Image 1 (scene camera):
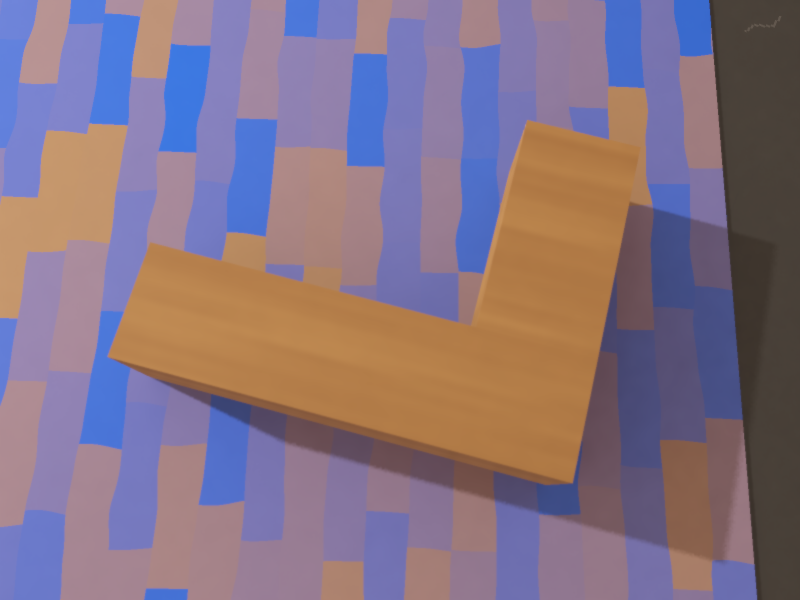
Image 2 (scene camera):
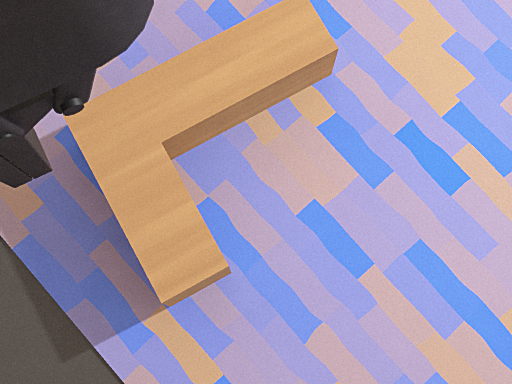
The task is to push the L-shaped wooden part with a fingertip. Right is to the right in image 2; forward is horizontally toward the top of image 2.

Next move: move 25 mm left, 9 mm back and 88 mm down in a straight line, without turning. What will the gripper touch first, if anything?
Nothing
